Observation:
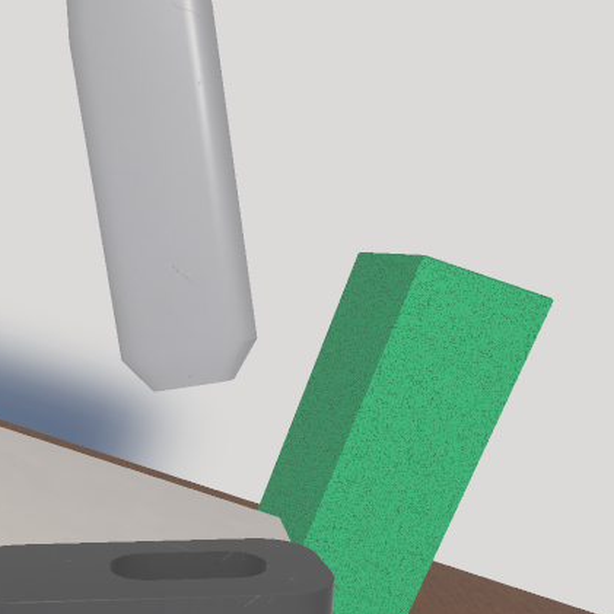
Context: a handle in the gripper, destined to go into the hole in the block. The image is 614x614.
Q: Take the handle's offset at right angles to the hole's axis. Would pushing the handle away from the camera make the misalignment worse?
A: No
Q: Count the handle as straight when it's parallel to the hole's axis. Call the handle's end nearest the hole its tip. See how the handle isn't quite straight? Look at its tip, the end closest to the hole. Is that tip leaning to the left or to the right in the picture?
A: Right
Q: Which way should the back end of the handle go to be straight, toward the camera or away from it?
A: Toward the camera, by 5°.
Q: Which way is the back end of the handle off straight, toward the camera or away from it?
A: Away from the camera, by 5°.
